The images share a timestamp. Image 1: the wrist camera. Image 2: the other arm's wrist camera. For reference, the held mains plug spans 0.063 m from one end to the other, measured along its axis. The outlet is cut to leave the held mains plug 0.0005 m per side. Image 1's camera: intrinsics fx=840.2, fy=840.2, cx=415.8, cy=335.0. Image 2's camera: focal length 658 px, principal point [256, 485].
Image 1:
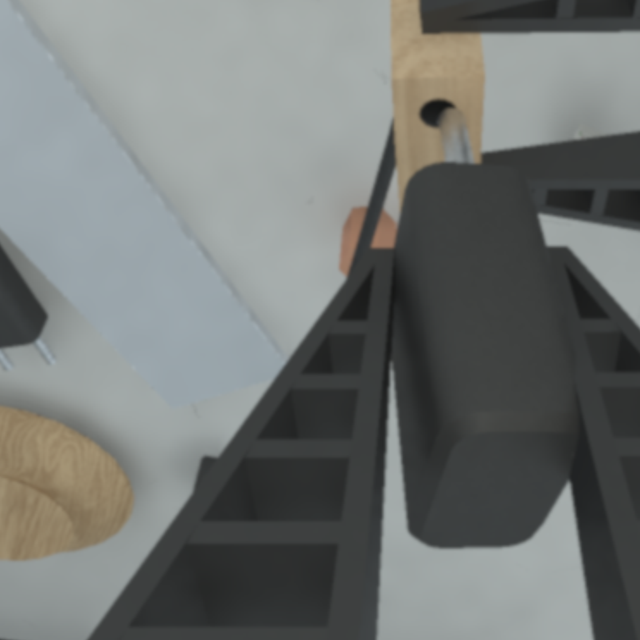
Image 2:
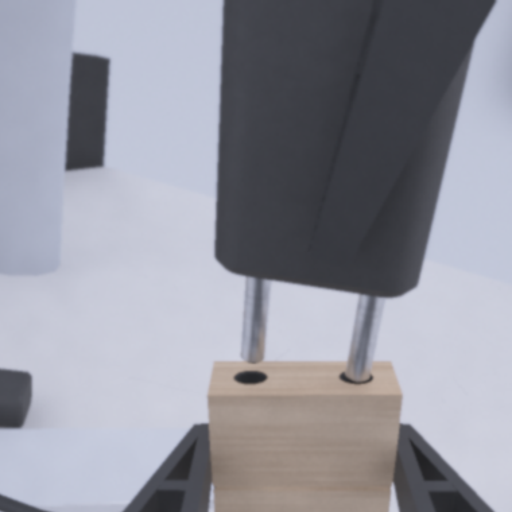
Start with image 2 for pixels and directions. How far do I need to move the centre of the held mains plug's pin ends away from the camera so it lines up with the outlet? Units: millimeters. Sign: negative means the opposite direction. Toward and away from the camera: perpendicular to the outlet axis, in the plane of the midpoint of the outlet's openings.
0.2
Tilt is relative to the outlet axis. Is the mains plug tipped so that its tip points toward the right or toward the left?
Its tip points toward the left.
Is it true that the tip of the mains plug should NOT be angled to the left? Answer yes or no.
yes
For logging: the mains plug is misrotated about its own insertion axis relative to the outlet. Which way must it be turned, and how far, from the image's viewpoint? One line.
counterclockwise 11 degrees
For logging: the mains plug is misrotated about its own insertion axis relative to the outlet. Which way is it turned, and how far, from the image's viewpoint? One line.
clockwise 11 degrees
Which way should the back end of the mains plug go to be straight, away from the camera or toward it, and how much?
Away from the camera, 4 degrees.
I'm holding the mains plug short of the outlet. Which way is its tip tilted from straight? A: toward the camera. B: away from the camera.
B
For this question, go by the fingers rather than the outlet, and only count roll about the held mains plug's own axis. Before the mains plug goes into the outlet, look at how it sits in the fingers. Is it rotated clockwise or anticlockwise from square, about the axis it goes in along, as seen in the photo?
It's rotated clockwise from square.
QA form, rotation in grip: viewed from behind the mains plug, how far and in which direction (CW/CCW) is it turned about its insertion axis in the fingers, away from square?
11° CW
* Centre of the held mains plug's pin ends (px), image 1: [440, 163]
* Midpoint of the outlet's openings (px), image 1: [438, 156]
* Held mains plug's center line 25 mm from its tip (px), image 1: [458, 270]
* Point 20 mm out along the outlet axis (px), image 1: [443, 247]
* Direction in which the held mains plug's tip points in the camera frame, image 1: [-0.09, -0.77, 0.63]
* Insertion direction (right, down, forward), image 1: [-0.02, -0.83, 0.55]
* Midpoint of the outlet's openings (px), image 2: [303, 377]
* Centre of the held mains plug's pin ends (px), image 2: [304, 368]
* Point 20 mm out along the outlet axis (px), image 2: [306, 264]
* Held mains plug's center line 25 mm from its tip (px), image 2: [323, 224]
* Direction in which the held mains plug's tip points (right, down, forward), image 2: [-0.07, 0.78, 0.62]
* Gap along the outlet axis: 1.9 mm
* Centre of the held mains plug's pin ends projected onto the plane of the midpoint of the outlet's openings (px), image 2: [303, 377]
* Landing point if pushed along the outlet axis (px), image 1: [439, 156]
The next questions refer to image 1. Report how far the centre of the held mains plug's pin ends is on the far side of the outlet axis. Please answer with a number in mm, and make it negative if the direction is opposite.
-0.1
